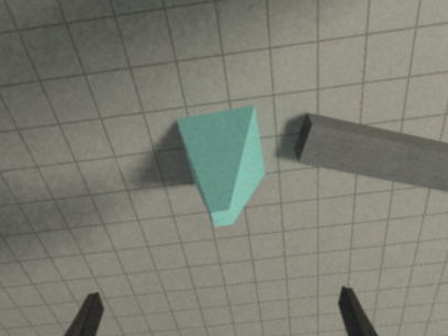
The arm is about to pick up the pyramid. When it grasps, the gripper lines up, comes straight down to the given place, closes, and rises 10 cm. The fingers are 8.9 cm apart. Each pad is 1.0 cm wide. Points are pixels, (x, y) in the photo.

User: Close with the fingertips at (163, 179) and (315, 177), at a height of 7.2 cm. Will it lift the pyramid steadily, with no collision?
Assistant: No.
